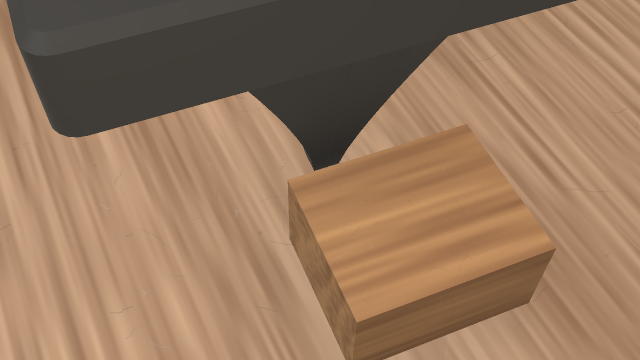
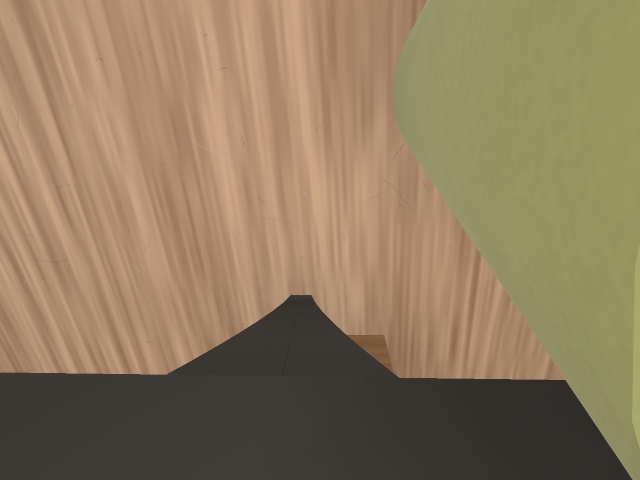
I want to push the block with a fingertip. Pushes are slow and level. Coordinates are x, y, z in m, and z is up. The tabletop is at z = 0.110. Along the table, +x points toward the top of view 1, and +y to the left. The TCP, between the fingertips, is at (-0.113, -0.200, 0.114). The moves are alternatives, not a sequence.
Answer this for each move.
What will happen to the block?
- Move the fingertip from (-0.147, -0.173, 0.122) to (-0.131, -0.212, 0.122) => It slides, and turns clockwise by about 30° (seen from above).
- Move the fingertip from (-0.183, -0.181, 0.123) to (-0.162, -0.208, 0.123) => It slides along with almost no turn.
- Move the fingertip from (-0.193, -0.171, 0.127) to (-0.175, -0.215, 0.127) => It slides, and turns counterclockwise by about 15° (seen from above).
